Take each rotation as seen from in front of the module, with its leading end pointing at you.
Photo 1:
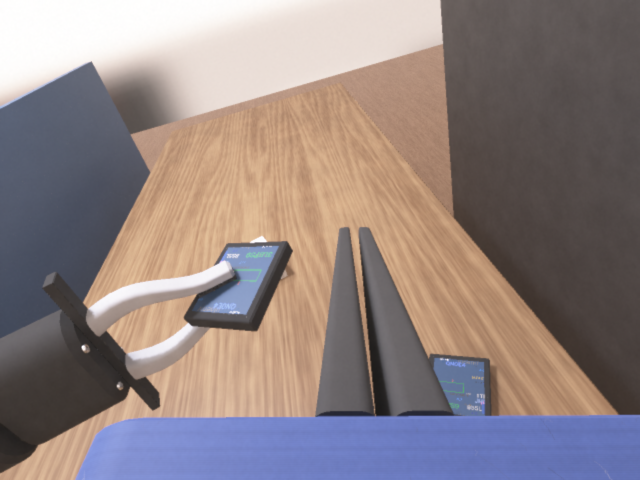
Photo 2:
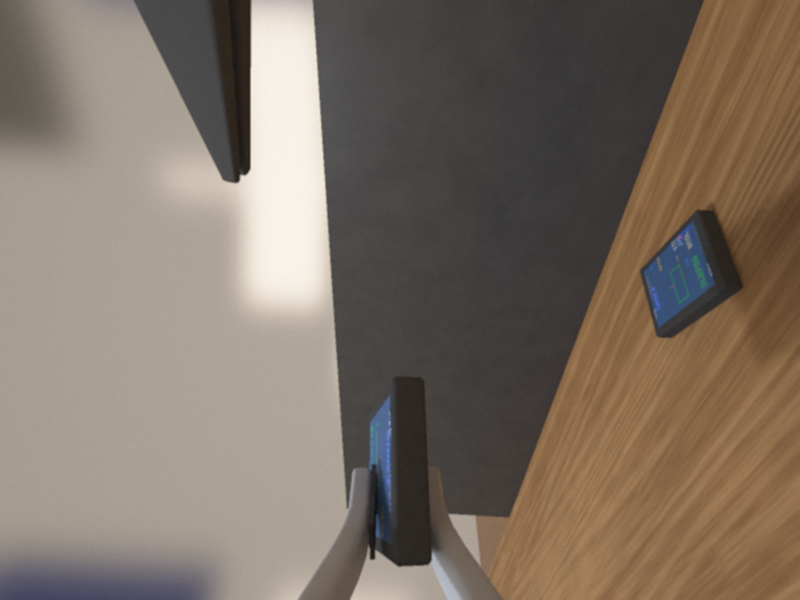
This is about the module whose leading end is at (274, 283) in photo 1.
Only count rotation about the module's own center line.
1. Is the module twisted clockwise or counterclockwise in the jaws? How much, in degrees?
10° counterclockwise
